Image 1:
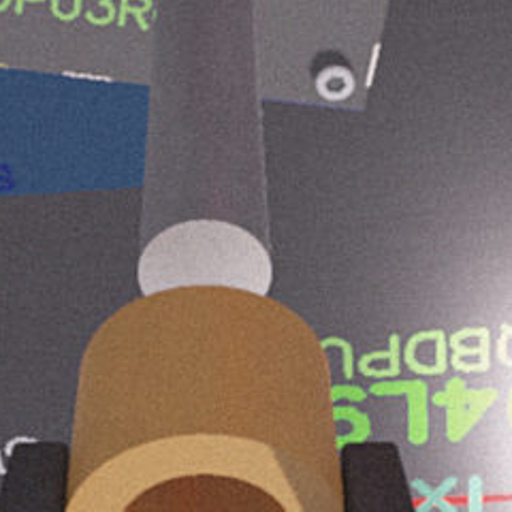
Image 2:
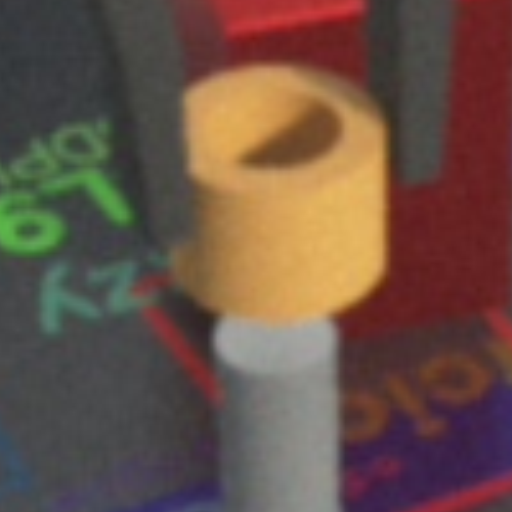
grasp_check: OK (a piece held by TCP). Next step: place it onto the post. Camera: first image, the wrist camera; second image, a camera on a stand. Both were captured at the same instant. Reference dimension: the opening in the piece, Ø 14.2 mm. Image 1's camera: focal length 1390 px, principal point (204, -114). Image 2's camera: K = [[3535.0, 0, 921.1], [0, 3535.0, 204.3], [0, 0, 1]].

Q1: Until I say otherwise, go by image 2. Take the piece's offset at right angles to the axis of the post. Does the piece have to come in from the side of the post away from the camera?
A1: No
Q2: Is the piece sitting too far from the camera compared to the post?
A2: No
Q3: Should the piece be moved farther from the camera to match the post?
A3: Yes
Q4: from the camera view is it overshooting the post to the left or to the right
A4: to the right
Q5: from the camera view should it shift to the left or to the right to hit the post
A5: to the left
